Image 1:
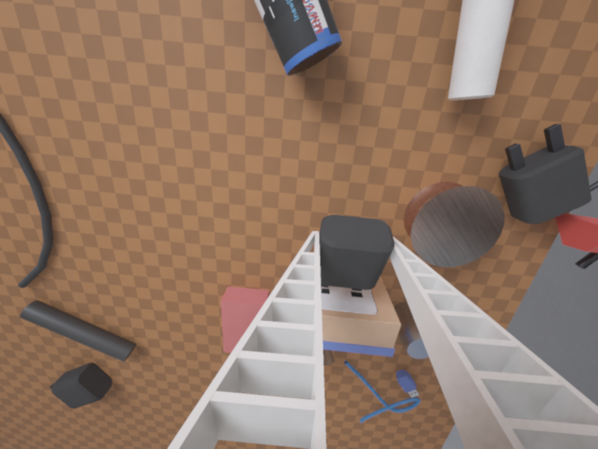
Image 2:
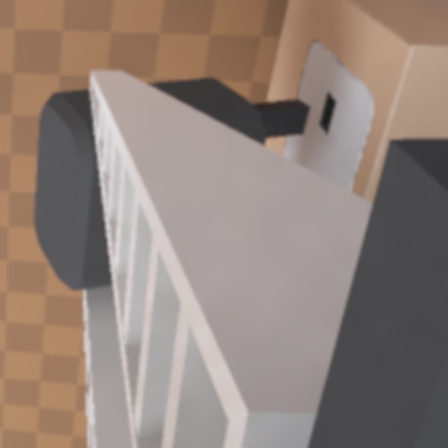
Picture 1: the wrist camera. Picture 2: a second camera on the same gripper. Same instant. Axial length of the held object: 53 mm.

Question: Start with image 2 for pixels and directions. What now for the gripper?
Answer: Tilt the held object's rear end 9 degrees up in the image and 18 degrees farther from the camera, pivoting on its tip. Shift the held object 0.8 mm up in the image and 0.8 mm closer to the camera. Then push it straight in.
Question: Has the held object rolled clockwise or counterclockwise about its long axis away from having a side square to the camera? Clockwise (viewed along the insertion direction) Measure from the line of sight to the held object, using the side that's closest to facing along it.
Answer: Clockwise
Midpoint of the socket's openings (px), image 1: (340, 292)
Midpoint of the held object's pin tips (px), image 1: (339, 286)
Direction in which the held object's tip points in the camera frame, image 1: [-0.06, 0.72, 0.69]
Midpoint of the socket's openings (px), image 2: (314, 161)
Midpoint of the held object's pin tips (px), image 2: (290, 163)
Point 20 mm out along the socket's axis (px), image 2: (216, 155)
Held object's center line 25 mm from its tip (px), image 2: (183, 176)
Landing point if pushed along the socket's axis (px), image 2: (312, 164)
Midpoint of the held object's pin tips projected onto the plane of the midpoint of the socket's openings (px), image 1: (338, 292)
